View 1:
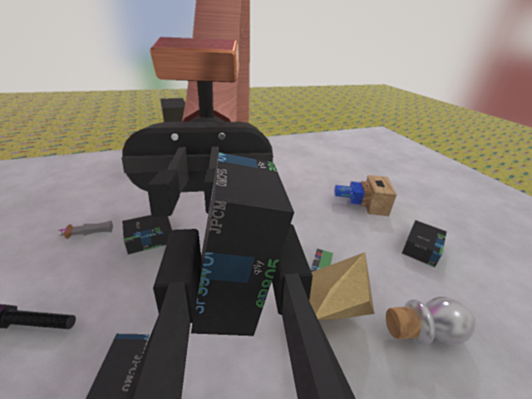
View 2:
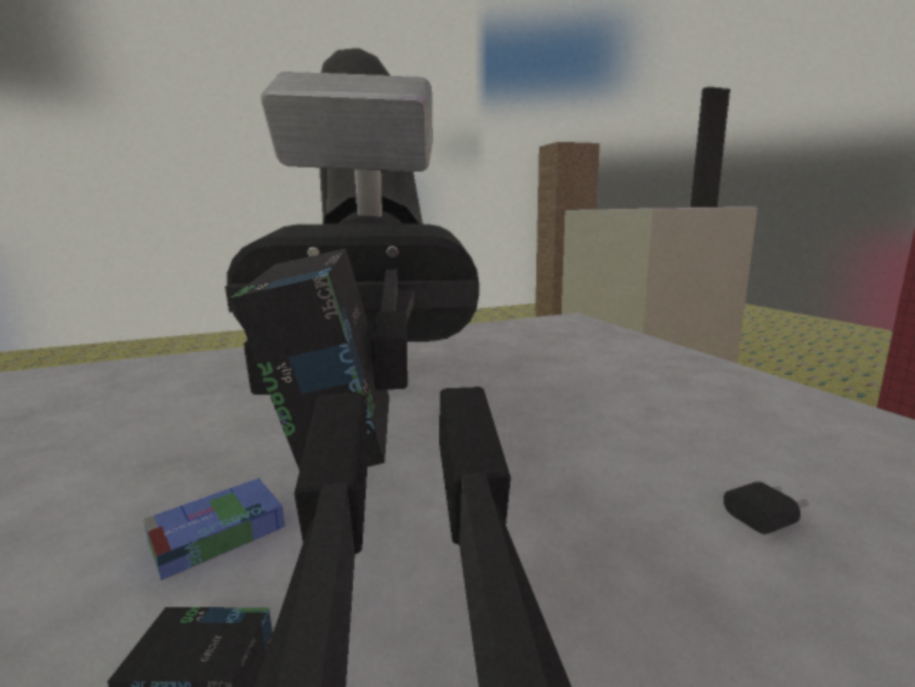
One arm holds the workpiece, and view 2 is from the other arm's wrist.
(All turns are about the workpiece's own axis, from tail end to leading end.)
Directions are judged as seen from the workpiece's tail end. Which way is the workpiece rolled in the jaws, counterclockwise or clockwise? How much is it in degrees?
Clockwise, 12°
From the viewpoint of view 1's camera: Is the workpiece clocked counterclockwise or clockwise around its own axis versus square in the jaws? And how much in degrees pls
Clockwise, 12°
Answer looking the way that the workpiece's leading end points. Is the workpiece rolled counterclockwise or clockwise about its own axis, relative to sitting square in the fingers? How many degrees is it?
Clockwise, 12°
